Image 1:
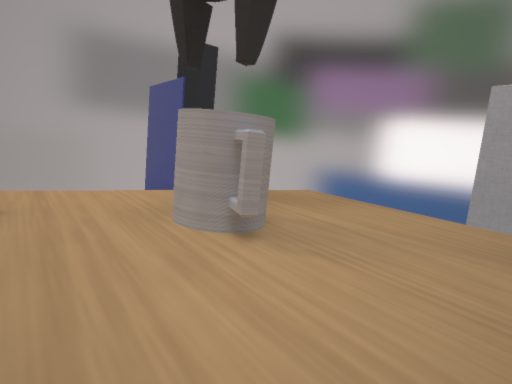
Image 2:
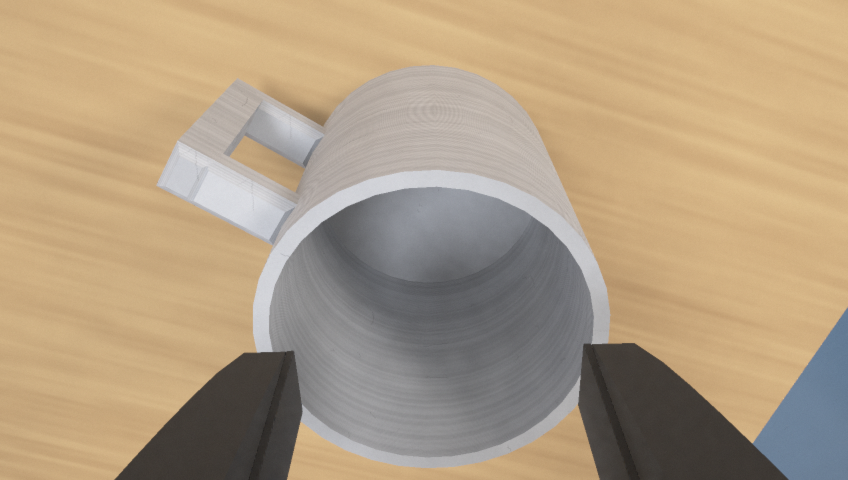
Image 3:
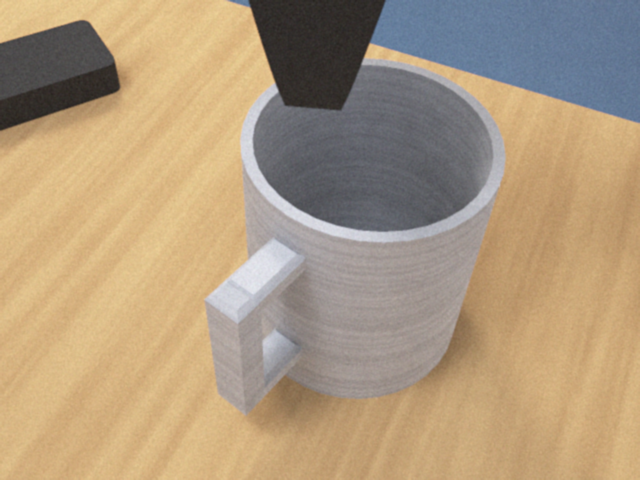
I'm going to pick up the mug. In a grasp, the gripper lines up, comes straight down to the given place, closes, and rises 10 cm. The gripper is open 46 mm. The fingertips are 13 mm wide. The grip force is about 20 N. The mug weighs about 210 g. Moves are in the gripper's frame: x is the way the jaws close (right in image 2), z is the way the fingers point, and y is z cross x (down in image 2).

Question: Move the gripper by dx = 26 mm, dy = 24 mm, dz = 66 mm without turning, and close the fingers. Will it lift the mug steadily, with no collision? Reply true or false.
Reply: true

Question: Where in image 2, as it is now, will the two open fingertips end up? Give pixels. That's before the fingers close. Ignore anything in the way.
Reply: [449, 292] and [625, 287]

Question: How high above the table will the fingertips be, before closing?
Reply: 55 mm
